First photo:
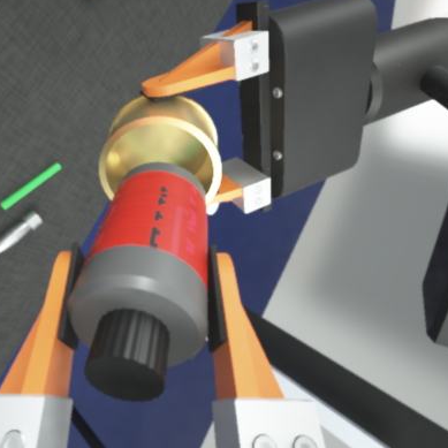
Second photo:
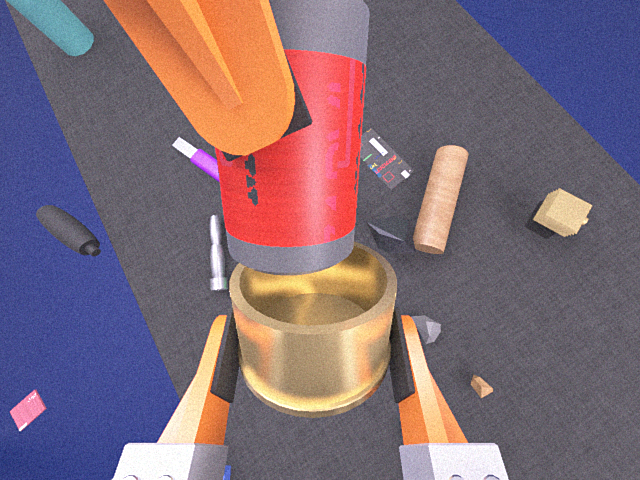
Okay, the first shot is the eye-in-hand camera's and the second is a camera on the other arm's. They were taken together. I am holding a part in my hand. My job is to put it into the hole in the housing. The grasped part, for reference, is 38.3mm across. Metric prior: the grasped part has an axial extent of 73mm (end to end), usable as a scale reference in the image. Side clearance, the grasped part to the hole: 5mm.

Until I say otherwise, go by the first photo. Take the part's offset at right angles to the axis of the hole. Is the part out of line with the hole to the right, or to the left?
right
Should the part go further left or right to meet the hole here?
left
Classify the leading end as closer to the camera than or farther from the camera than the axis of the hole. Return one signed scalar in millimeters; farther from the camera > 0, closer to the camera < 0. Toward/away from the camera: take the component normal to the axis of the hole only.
6.4
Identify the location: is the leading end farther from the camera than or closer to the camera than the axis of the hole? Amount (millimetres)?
farther, 6.4 mm
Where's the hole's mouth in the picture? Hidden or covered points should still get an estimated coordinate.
(159, 174)
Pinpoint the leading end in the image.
(161, 199)
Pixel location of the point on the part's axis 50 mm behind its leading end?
(141, 296)
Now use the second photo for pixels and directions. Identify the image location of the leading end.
(292, 247)
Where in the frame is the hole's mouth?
(313, 272)
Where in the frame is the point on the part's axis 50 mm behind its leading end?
(287, 62)
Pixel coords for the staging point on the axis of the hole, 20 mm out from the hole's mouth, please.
(313, 216)
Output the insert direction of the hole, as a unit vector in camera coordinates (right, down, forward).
[0.00, 0.89, 0.46]
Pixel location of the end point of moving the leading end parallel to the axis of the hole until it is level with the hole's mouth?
(293, 272)
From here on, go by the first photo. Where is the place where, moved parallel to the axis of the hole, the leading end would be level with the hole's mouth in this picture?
(162, 187)
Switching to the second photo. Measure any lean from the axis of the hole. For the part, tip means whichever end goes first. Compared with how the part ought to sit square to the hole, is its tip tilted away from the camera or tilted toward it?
Toward it
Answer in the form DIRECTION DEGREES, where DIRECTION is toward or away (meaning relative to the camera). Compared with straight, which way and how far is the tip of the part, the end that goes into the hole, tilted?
toward 4
